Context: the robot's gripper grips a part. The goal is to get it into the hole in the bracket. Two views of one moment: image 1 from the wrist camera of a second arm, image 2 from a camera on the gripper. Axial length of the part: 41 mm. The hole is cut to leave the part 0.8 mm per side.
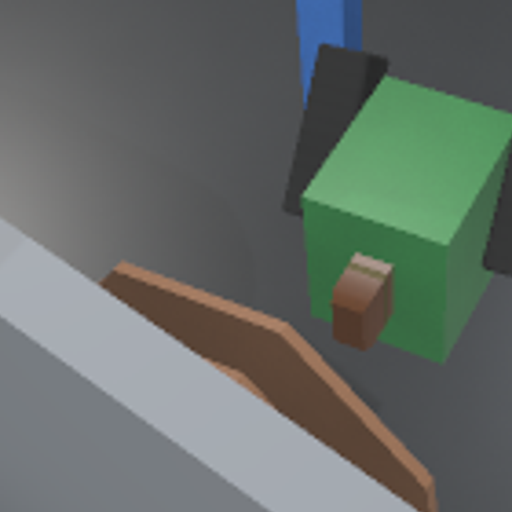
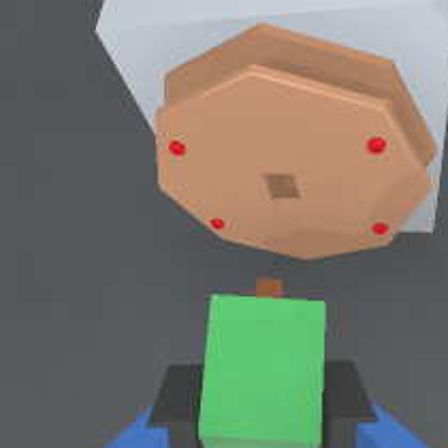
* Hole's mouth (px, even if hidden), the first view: [251, 459]
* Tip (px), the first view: [347, 327]
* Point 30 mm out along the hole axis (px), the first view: [361, 331]
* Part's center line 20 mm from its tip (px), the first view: [400, 241]
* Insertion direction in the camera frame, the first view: [-0.61, 0.67, -0.42]
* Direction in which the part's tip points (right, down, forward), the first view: [-0.51, 0.75, -0.43]
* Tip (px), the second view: [269, 288]
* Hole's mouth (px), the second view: [282, 190]
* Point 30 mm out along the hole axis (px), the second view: [261, 295]
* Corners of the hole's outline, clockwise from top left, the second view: [262, 173], [293, 173], [302, 205], [273, 205]
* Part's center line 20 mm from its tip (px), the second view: [264, 364]
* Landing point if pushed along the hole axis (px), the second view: [289, 187]
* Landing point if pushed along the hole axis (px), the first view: [242, 448]
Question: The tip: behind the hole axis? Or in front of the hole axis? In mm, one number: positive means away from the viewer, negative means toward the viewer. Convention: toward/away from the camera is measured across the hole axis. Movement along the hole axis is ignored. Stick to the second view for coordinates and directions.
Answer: -2
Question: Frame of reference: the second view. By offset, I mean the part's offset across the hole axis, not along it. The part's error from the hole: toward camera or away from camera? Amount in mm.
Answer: Toward camera, 2 mm.
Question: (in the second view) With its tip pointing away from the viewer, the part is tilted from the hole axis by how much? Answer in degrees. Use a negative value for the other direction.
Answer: 3
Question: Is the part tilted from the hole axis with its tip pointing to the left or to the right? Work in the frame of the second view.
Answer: Left
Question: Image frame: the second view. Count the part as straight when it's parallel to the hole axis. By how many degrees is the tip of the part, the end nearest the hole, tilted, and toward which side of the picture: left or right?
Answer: 7° to the left
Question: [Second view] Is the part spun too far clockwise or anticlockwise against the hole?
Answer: clockwise
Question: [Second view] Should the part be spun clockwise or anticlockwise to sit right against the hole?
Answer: anticlockwise
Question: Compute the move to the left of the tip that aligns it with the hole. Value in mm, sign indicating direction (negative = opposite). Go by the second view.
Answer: 1
